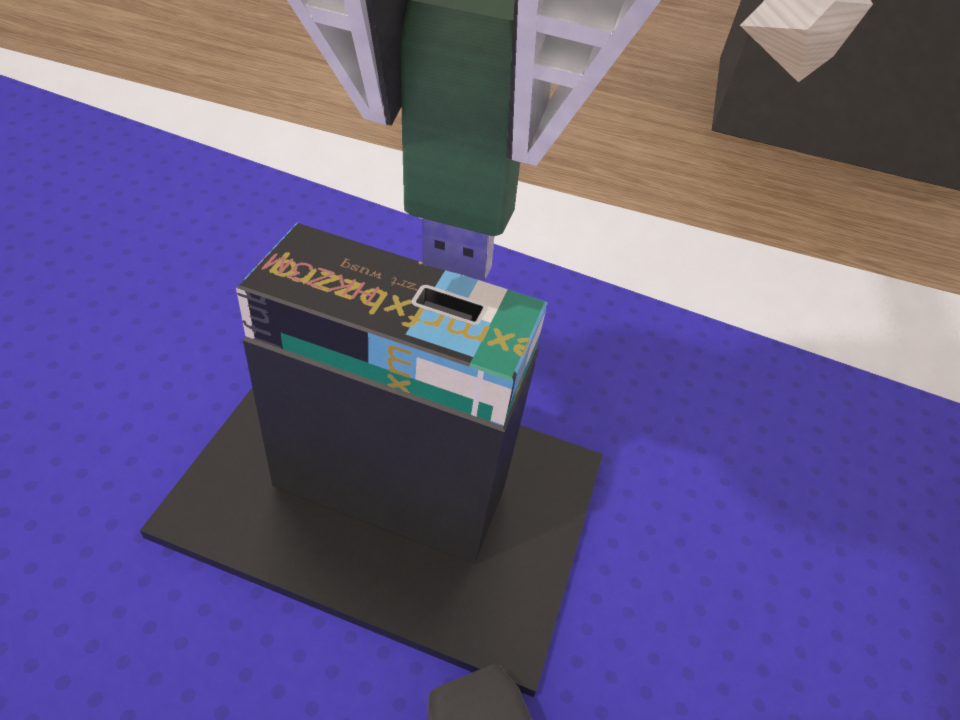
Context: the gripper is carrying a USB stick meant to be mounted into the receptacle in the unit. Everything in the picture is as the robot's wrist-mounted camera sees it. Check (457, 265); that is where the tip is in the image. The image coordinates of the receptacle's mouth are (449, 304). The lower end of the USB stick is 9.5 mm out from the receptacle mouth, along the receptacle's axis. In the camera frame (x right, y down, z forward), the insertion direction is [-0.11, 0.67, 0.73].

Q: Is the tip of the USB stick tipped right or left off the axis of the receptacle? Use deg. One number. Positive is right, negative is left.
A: 3
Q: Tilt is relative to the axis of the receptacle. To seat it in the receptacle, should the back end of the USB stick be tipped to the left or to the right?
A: right
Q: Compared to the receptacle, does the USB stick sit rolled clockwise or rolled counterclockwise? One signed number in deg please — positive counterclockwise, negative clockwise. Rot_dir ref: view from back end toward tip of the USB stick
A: 1
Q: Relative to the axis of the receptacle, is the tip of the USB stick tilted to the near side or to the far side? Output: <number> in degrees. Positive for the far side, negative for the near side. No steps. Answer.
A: 1
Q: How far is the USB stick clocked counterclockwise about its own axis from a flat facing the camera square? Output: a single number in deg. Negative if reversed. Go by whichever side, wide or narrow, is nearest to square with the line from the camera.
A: -18
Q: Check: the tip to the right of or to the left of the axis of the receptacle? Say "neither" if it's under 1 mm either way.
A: neither
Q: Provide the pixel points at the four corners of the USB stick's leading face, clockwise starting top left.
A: (430, 250), (492, 266), (484, 281), (421, 265)
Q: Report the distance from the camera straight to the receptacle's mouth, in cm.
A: 13.5 cm
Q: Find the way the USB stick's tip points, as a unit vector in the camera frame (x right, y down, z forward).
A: [-0.06, 0.67, 0.74]
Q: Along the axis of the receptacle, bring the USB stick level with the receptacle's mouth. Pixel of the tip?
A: (452, 303)
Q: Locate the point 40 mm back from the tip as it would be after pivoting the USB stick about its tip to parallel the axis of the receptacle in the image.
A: (481, 46)
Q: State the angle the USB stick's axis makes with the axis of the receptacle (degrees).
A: 3°
